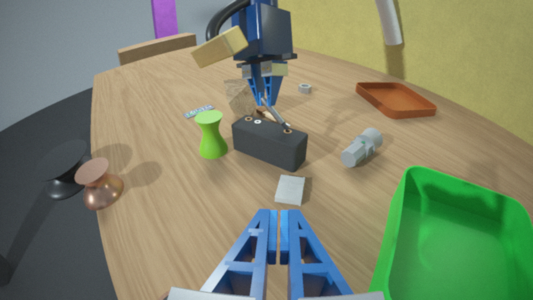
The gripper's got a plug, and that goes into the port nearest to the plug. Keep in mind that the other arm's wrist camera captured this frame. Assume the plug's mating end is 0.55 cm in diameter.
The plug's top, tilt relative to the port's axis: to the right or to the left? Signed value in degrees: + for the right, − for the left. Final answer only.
-40

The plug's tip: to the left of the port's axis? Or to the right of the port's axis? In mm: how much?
0.0 mm

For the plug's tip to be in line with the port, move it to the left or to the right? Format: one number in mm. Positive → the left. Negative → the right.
0.0

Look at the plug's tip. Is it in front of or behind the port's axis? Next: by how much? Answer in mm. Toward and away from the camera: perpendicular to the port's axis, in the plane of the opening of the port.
Unclear from this view: somewhere between 6.0 mm in front and 4.0 mm behind. I'd look again from closer, or from another side.

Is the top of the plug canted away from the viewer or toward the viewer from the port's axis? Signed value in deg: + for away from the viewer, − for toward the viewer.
12

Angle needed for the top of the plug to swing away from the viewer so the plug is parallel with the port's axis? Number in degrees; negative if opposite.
-12
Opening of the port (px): (287, 131)
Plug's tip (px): (287, 129)
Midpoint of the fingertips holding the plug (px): (266, 105)
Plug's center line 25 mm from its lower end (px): (275, 113)
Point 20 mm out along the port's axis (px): (288, 116)
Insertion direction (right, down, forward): [0.01, 0.81, 0.58]
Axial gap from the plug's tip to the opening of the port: 2.7 mm
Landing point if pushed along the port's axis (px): (287, 131)
